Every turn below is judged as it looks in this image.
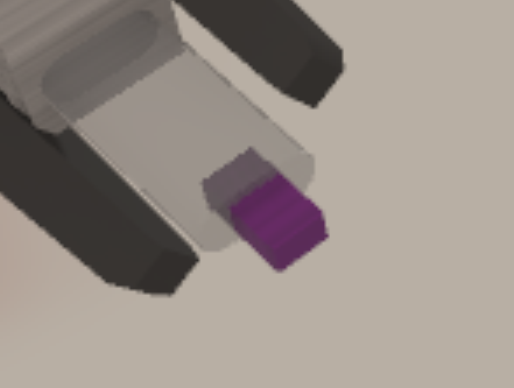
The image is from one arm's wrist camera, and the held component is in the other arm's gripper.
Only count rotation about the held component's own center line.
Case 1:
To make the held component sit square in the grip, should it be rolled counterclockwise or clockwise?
counterclockwise
